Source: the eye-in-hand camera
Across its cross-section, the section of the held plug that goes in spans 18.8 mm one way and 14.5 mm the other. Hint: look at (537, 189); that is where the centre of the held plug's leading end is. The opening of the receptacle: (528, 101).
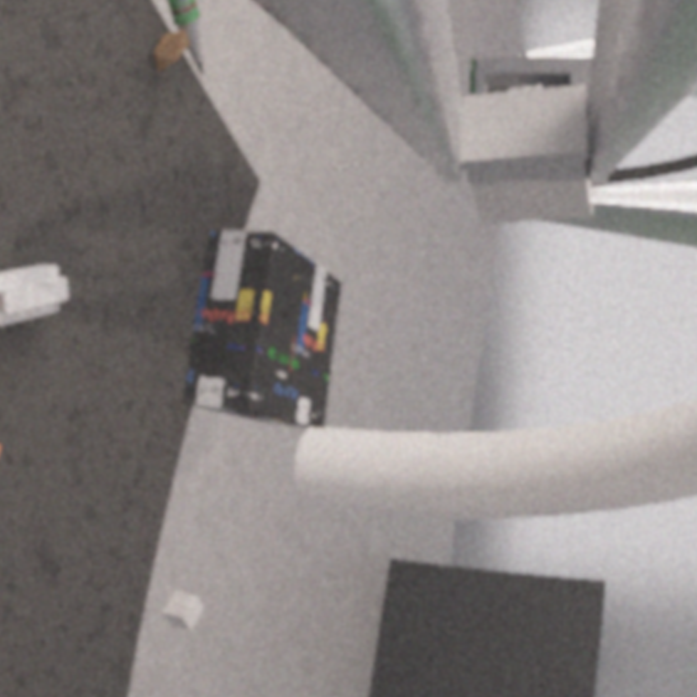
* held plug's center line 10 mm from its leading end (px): (529, 150)
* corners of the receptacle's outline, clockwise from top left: (485, 73), (570, 72), (572, 130), (484, 131)
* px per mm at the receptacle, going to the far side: 3.9
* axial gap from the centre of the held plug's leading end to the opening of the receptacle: 2.76 cm
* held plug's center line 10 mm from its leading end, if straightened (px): (538, 165)
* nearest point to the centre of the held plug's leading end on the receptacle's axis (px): (528, 32)
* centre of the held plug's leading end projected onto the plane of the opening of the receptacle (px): (536, 241)
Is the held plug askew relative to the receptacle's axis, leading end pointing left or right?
right
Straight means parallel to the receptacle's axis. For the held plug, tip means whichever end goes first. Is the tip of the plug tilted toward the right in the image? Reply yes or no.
yes
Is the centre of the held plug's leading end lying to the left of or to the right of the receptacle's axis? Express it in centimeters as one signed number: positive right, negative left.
0.20
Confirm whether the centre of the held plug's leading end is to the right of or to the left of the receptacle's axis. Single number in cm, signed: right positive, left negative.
0.20
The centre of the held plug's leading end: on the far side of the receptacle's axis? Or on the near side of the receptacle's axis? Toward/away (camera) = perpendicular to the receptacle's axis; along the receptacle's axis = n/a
near side
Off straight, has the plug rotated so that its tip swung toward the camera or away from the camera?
Toward the camera
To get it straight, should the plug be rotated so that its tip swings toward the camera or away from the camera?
Away from the camera
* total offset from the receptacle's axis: 3.31 cm
